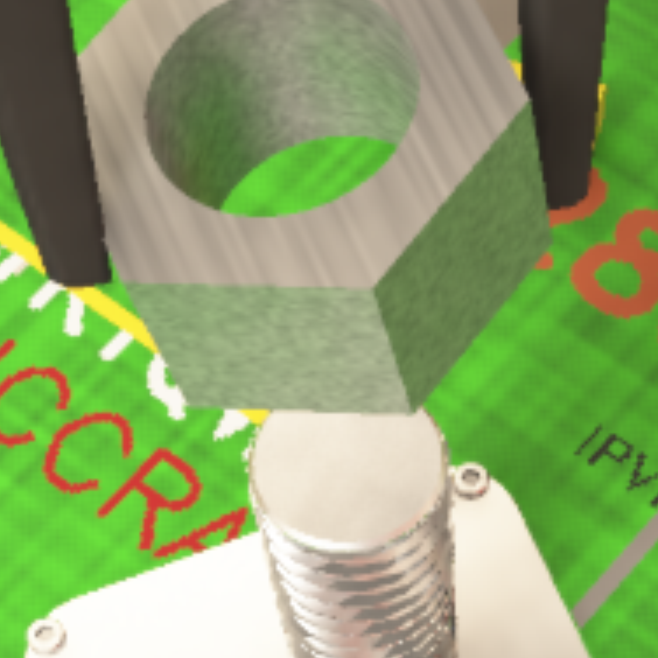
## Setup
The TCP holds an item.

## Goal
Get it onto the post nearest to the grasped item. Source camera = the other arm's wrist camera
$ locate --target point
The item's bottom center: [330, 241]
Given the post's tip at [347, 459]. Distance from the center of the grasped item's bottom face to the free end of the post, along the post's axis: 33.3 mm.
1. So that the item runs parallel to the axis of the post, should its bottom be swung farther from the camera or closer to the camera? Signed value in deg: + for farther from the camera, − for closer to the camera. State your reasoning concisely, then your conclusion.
If it were straight, the item would be seen about 39° from end-on
It's seen about 38° from end-on
Its back end leans 39 - 38 = 1° closer to the camera, so its bottom points farther from the camera
=> -1

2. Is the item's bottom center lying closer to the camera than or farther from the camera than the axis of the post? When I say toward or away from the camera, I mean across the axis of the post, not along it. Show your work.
Bottom at [330, 241], post at [347, 459]
Gap along the axis ≈ 33.3 mm
Pushed straight on, it lands at [354, 431]
Its miss has a component of 26.8 px farther from the camera
Scale that way ≈ 7.47 px/mm
Offset = 26.8 / 7.47 = 3.6 mm
=> farther

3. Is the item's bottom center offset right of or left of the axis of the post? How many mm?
right, 1.3 mm

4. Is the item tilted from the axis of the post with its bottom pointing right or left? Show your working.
Bottom at [330, 241]
20 mm back along its center line: [281, 100]
If it were straight, that would be at [310, 91]
The difference has a component of 29.8 px left
At about 11.35 px/mm, that's 29.8 / 11.35 = 2.6 mm
Its back end leans asin(2.6 / 20) = 7° that way, so its bottom points right
=> right
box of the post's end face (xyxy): [252, 379, 441, 542]
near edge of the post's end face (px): [358, 541]
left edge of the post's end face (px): [253, 471]
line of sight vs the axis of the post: 33°
